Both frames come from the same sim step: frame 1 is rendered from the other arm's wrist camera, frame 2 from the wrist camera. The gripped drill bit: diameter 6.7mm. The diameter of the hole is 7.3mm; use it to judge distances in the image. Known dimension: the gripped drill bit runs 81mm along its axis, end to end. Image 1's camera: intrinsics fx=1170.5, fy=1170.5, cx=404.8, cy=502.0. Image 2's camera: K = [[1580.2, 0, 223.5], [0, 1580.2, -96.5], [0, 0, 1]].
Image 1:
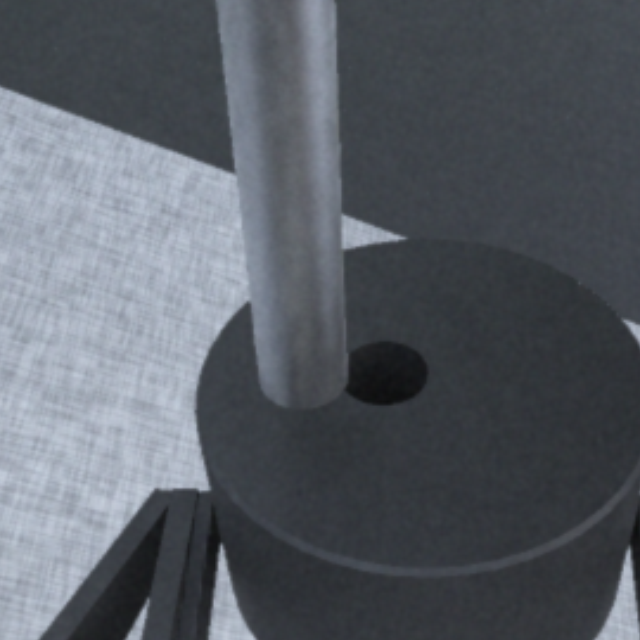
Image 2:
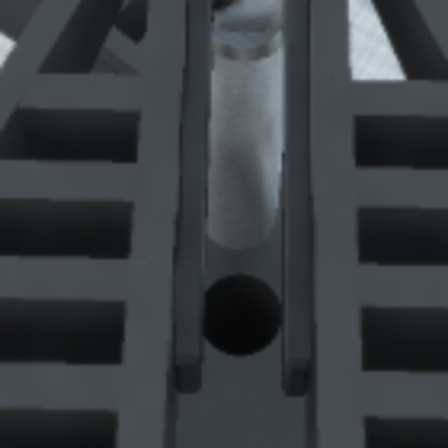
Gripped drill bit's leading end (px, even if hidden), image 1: [304, 384]
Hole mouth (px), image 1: [383, 372]
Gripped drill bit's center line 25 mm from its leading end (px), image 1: [282, 85]
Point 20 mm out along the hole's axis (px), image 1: [376, 164]
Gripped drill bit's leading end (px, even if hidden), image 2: [238, 215]
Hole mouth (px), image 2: [240, 314]
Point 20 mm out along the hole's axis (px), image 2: [241, 221]
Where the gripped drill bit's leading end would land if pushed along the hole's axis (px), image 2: [238, 231]
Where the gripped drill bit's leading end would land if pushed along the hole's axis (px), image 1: [307, 416]
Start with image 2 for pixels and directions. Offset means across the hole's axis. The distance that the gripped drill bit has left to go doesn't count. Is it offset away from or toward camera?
Away
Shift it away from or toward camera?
Toward
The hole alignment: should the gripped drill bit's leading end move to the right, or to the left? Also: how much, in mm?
Right, 0.2 mm
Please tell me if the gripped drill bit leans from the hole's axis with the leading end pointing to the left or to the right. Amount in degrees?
0 degrees
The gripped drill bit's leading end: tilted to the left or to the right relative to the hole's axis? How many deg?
0 degrees
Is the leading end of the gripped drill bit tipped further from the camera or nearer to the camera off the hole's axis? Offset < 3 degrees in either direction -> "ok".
ok
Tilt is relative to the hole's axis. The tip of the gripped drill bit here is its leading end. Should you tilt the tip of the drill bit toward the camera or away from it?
toward
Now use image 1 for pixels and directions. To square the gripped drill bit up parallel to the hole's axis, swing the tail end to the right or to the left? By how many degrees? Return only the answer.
Left, 1 degree
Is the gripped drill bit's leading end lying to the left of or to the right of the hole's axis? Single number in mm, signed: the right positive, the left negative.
-6.3
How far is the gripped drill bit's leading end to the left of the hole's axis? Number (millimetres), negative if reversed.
6.3
